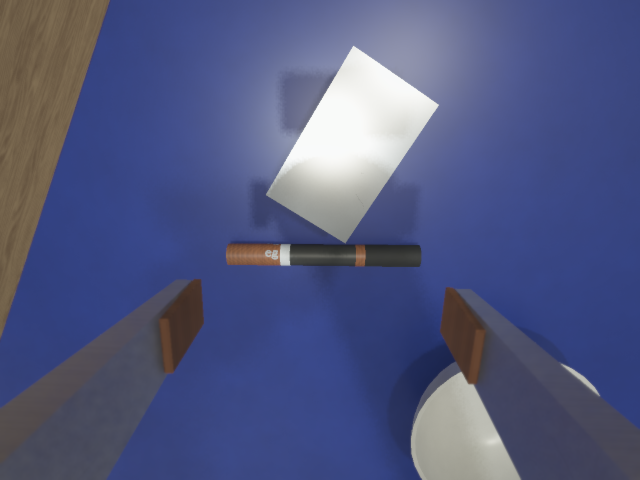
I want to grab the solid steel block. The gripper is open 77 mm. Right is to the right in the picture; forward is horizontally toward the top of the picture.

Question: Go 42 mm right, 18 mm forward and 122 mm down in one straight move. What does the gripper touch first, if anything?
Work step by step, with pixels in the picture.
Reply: Path of the gripper's tip: (322, 305) to (394, 189)
Height above the table: 165 mm to 43 mm
After 115 mm, a finger hits the solid steel block at (321, 207).
Answer: The solid steel block
